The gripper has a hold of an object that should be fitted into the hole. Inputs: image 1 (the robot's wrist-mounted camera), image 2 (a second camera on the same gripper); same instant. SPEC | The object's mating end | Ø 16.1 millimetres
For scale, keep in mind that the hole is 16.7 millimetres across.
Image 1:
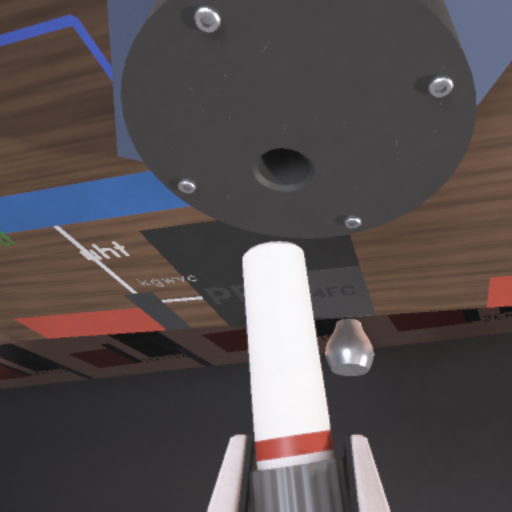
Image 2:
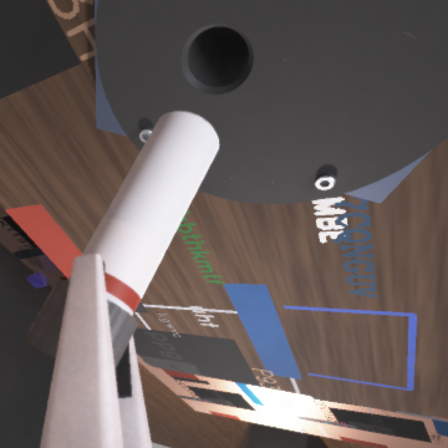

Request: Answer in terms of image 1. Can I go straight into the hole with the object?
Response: Not yet. Tilt the object's tail end 12° to the left and 9° toward the viewer, pivoting on its tip. Move the object 0.001 m to the right and 0.001 m away from the viewer. Then slide it straight in.
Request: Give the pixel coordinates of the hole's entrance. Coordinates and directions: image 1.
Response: (283, 170)
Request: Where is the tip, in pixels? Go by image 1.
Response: (272, 253)
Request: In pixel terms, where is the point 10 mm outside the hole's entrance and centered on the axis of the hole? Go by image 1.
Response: (280, 195)
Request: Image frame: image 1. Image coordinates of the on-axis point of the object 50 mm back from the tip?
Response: (298, 481)
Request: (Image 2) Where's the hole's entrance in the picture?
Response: (215, 61)
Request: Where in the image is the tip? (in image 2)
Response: (188, 133)
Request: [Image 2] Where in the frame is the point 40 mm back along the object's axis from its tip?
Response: (112, 275)
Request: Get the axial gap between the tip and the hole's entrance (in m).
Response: 0.031 m
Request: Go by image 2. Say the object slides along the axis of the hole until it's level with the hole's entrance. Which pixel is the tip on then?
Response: (220, 59)
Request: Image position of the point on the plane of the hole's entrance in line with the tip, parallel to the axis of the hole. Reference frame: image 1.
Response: (282, 168)
